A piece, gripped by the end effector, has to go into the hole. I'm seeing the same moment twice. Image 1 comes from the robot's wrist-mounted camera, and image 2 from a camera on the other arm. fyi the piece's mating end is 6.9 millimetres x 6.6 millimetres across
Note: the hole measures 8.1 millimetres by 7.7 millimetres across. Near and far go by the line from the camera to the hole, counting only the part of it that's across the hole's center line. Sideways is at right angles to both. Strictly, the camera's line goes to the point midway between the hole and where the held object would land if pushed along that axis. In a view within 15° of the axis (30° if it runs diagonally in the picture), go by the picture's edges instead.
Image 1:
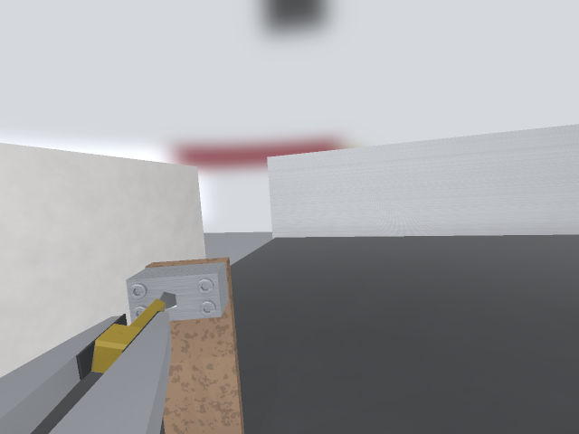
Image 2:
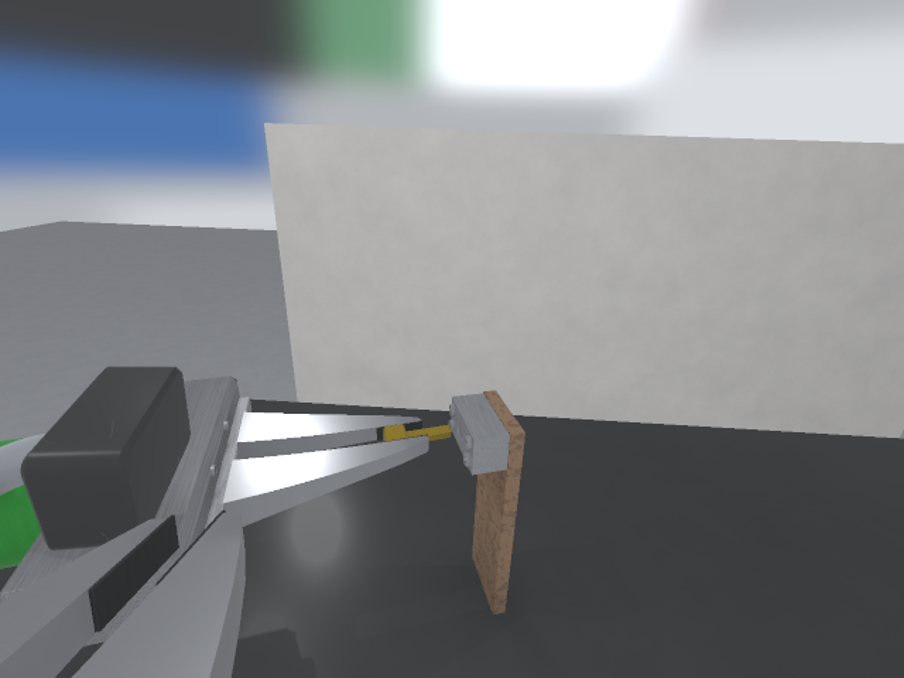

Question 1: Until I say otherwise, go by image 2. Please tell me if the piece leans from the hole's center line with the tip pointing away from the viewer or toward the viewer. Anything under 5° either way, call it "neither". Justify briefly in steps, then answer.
If it were straight, the piece would be seen about 77° from end-on
It's seen about 76° from end-on
Its rear end leans 77 - 76 = 1° toward the viewer, so its tip points away from the viewer
Answer: neither

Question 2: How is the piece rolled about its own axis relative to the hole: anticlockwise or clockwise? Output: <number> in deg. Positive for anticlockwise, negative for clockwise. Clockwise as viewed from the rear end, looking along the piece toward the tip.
-15

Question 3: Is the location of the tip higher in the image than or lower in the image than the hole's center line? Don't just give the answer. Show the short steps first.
Tip at (449, 430), hole at (459, 431)
Gap along the axis ≈ 4.9 mm
Pushed straight in, it lands at (458, 429)
Its miss has a component of 2.2 px toward the top of the picture
Scale that way ≈ 1.93 px/mm
Offset = 2.2 / 1.93 = 1.1 mm
Answer: higher

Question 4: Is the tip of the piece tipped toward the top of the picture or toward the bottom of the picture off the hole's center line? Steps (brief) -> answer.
Tip at (449, 430)
30 mm back along its center line: (393, 439)
If it were straight, that would be at (393, 437)
The difference has a component of 2.2 px toward the bottom of the picture
At about 2.0 px/mm, that's 2.2 / 2.0 = 1.1 mm
Its rear end leans asin(1.1 / 30) = 2° that way, so its tip points toward the top of the picture
Answer: up

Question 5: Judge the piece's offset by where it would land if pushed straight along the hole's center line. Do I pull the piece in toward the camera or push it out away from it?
Pull it in toward the camera, 1.6 mm.

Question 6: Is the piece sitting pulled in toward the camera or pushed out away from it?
Pushed out away from the camera, 1.6 mm.
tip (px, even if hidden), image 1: (158, 305)
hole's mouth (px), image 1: (167, 300)
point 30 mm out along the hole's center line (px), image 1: (129, 339)
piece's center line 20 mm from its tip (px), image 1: (134, 332)
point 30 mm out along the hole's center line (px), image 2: (403, 438)
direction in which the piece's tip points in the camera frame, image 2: [0.96, -0.10, 0.26]
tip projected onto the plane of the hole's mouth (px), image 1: (163, 301)

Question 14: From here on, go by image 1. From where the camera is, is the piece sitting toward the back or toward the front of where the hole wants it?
back

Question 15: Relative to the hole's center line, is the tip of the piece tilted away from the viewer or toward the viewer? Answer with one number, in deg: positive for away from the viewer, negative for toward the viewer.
1
